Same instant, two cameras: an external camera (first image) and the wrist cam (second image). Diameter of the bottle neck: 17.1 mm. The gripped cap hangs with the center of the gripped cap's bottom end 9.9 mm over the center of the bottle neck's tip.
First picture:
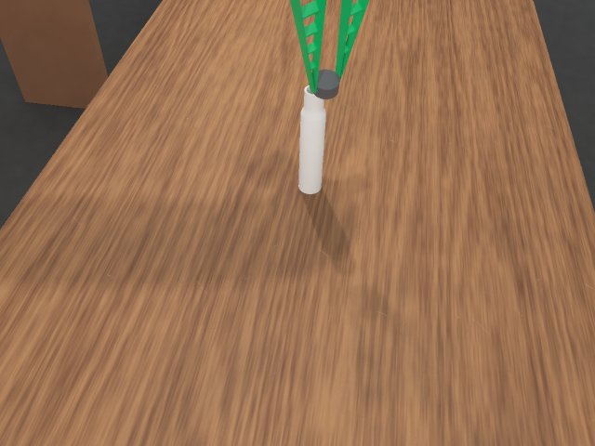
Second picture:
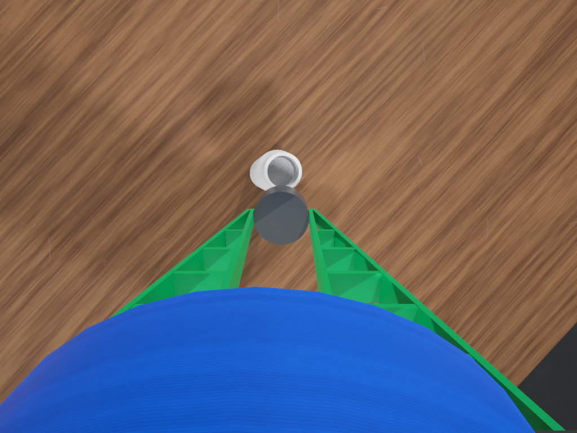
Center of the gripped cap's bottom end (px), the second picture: (281, 210)
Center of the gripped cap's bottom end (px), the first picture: (325, 89)
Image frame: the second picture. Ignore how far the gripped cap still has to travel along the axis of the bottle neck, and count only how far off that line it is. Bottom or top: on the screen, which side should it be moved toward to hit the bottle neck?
top
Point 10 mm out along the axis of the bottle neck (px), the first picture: (315, 79)
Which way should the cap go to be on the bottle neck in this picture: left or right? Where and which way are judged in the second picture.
right
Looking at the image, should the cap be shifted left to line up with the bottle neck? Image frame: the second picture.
No
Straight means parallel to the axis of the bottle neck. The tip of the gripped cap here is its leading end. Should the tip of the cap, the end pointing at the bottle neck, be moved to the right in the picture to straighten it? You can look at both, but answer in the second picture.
No
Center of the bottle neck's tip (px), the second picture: (283, 171)
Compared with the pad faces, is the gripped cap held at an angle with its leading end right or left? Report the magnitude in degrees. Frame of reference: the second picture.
0 degrees
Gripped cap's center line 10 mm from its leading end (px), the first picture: (326, 80)
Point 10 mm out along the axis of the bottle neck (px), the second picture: (285, 171)
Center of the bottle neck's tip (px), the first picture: (314, 89)
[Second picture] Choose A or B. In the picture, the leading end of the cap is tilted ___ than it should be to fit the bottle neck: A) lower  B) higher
B
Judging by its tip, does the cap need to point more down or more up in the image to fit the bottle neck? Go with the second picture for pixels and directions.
down
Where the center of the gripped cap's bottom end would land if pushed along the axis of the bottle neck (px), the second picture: (279, 208)
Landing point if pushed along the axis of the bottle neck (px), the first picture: (324, 99)
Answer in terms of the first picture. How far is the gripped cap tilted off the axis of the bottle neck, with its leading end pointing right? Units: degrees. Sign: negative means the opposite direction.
-1
